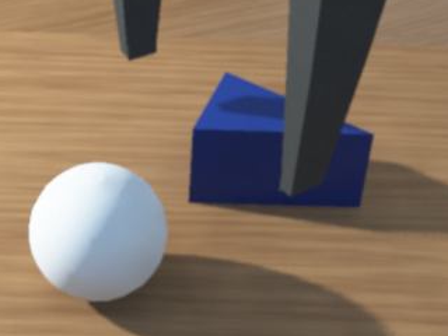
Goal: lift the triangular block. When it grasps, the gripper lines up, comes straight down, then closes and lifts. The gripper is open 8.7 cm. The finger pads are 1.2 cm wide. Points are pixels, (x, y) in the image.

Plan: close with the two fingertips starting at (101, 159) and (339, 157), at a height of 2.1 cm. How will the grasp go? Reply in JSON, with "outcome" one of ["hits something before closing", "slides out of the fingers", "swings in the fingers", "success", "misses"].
{"outcome": "hits something before closing"}
